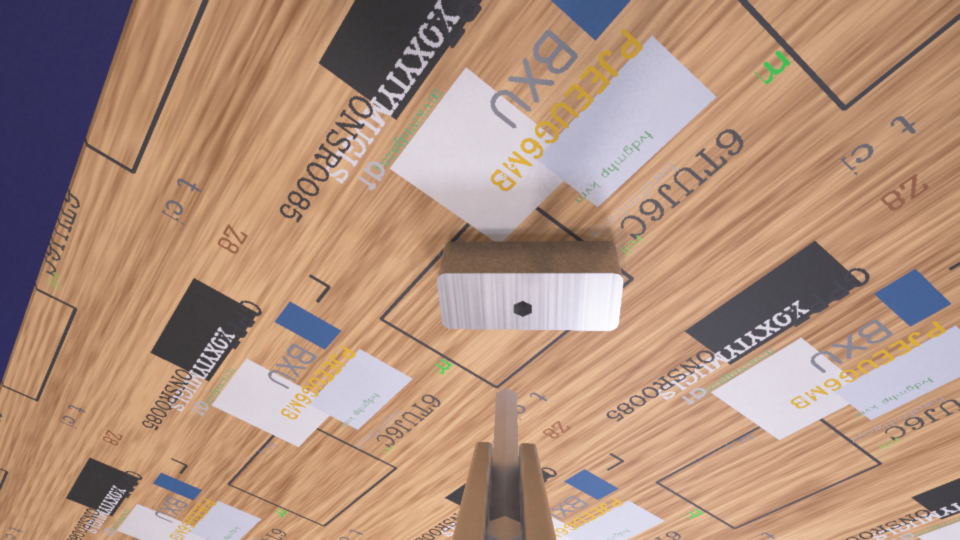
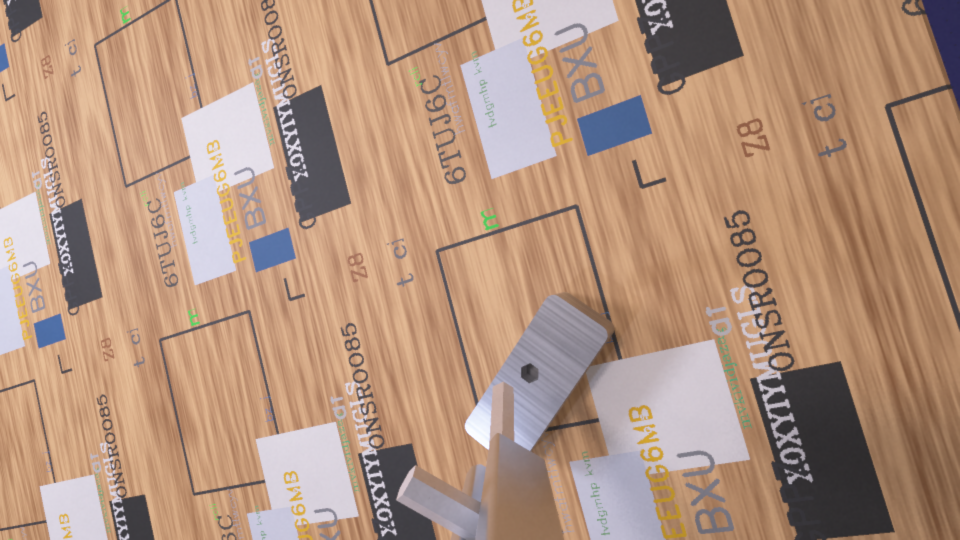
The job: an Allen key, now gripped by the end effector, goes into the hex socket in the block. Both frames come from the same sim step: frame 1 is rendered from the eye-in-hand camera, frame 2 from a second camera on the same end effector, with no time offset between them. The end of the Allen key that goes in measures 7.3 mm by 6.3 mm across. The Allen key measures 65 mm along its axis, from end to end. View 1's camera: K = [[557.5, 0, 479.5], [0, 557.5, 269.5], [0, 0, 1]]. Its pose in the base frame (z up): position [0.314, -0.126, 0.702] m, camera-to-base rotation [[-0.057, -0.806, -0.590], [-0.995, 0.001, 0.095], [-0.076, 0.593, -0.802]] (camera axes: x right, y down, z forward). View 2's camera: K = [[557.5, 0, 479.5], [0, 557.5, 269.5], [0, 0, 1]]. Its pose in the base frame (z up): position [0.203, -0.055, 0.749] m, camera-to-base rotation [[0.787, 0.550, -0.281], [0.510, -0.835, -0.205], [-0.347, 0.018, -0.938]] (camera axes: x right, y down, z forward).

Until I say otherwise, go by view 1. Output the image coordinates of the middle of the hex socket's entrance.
(522, 308)
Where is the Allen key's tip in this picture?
(506, 397)
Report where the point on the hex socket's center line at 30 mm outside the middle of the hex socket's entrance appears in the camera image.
(521, 368)
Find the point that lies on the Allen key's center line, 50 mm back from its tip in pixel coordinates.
(505, 506)
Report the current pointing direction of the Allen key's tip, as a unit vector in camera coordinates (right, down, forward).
[0.05, -0.25, 0.97]
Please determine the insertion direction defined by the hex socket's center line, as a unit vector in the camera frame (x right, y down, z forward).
[0.08, -0.59, 0.80]
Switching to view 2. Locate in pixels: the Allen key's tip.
(502, 391)
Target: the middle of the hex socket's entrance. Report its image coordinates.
(529, 373)
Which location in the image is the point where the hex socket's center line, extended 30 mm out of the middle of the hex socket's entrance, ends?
(505, 390)
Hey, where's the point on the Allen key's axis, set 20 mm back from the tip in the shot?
(502, 426)
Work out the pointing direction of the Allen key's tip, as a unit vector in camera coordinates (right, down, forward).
[0.05, -0.25, 0.97]
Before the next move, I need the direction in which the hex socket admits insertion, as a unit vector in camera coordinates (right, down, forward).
[0.35, -0.02, 0.94]
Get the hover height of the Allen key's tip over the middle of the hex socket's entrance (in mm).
43.4 mm
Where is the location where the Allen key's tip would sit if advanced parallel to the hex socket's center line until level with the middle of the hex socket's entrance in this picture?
(538, 366)
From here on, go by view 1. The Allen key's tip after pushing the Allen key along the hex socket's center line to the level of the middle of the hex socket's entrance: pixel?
(510, 306)
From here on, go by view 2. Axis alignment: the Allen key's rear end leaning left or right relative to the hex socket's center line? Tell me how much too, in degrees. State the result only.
Right, 17°
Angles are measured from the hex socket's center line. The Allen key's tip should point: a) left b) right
b
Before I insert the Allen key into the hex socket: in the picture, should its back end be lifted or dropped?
Lifted
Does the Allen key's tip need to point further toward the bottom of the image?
Yes
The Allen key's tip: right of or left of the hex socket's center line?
Right
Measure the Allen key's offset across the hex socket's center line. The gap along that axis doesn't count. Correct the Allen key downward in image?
Yes
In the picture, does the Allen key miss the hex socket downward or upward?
It misses upward in the picture.
